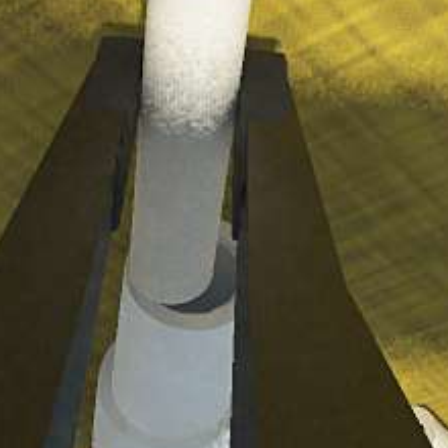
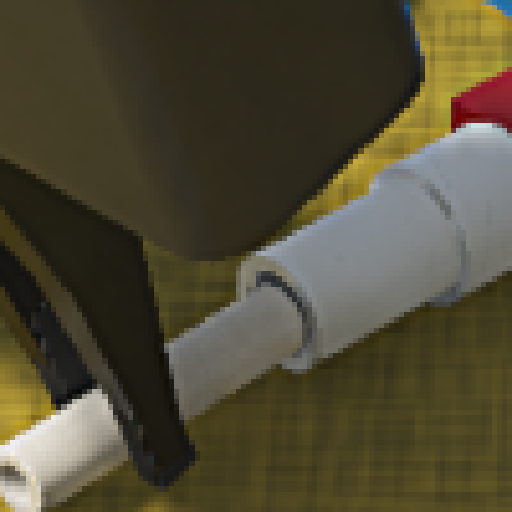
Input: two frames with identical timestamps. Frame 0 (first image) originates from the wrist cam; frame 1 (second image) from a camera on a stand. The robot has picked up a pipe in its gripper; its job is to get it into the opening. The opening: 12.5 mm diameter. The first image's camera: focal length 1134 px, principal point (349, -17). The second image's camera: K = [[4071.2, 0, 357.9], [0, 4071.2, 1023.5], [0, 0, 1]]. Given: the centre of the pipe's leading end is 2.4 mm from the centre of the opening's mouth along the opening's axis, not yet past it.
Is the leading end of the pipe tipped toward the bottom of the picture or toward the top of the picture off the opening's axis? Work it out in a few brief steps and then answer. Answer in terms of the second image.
Leading end at (280, 318)
50 mm back along its center line: (30, 475)
If it were straight, that would be at (22, 460)
The difference has a component of 16.7 px toward the bottom of the picture
At about 7.05 px/mm, that's 16.7 / 7.05 = 2.4 mm
Its tail end leans asin(2.4 / 50) = 3° that way, so its leading end points toward the top of the picture
Answer: up
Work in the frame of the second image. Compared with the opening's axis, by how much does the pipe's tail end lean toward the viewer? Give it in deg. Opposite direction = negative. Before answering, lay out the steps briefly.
Leading end at (280, 318)
50 mm back along its center line: (30, 475)
If it were straight, that would be at (22, 460)
The difference has a component of 0.1 px toward the viewer
At about 3.31 px/mm, that's 0.1 / 3.31 = 0.0 mm
Its tail end leans asin(0.0 / 50) = 0° that way
Answer: 0
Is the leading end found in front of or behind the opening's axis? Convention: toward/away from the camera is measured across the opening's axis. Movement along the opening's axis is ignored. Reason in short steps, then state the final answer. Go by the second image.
The second image: leading end at (280, 318), opening at (278, 313)
The first image: leading end at (171, 269), opening at (194, 269)
Let g be the gap along the axis, d the offset away from the second image's camera, and s the offset downward in the second image
s ≈ 0.8 mm
In the second image it looks 0.1 mm out along the axis: 0.84 g + 0.54 d = 0.1
In the first image it looks -3.0 mm across the axis (right is positive): 0.68 d - 0.73 s = -3.0
Solving: g = 2.4 mm, d = -3.6 mm
Answer: in front
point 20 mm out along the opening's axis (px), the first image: (211, 175)
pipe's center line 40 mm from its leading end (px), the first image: (194, 47)
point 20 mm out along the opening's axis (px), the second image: (177, 368)
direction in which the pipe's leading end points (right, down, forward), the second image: [0.71, -0.53, 0.47]
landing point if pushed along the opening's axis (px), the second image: (291, 311)
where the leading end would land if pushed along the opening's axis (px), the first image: (169, 279)
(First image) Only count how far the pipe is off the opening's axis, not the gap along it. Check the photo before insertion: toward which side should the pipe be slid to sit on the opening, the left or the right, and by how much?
The right, 3.1 mm
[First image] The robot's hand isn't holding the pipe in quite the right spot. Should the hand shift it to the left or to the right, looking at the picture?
It should shift it to the right.
